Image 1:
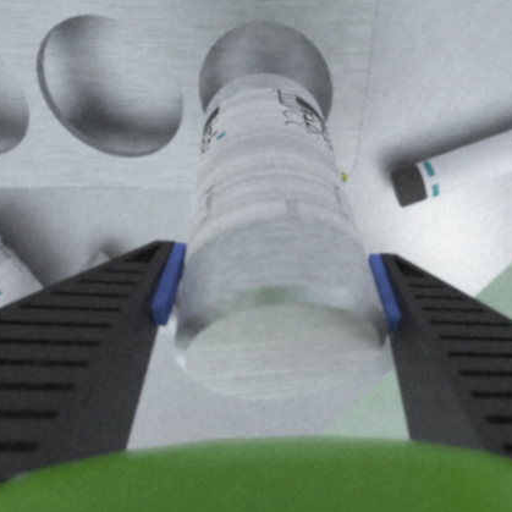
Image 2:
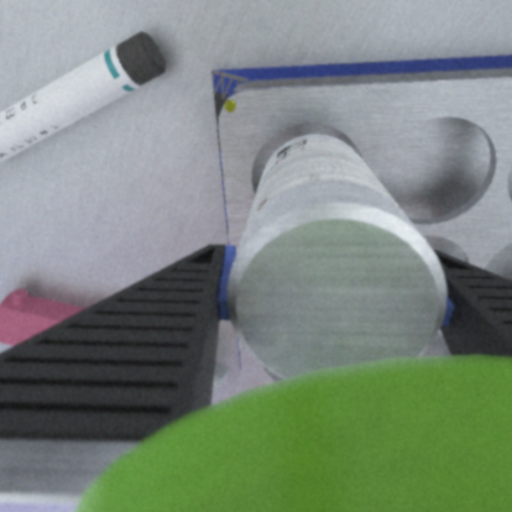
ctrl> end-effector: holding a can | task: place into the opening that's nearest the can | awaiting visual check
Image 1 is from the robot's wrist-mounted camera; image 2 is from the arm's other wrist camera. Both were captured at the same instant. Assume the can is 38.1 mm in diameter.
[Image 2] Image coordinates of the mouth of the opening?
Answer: (307, 178)
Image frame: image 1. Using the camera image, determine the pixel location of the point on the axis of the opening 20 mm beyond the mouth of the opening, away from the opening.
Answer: (265, 117)
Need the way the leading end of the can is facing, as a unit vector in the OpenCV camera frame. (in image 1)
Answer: [-0.12, -0.72, 0.69]
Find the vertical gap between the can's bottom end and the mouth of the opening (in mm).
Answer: 19
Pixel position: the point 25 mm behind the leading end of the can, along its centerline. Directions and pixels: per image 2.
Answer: (317, 207)
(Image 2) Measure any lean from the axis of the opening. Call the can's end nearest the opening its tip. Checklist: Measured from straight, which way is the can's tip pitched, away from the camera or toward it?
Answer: The tip is pitched 8° away from the camera.
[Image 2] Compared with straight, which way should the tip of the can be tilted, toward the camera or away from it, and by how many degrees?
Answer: Toward the camera, 8°
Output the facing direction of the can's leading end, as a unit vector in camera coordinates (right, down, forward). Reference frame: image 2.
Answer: [0.10, -0.33, 0.94]
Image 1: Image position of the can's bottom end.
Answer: (264, 131)
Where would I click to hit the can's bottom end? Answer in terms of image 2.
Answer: (313, 185)
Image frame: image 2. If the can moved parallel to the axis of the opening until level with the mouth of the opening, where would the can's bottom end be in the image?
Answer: (308, 167)
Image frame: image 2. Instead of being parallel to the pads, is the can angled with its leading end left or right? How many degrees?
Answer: 5° right
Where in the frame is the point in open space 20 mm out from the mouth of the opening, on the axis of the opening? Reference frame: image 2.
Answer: (312, 199)
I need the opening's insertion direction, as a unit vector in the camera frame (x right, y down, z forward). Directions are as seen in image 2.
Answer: [0.03, -0.45, 0.89]
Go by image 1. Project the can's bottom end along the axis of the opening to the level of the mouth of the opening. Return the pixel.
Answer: (265, 111)
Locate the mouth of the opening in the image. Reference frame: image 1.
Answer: (266, 97)
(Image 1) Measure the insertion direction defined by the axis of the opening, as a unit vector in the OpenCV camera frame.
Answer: [-0.06, -0.62, 0.78]
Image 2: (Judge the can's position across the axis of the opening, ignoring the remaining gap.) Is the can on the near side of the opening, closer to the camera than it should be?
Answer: Yes
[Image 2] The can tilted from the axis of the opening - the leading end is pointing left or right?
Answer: right
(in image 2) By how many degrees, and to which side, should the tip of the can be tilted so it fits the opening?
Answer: 2° to the left
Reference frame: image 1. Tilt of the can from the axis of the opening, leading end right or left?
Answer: left
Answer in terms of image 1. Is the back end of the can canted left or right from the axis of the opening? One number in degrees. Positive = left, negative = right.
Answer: -4
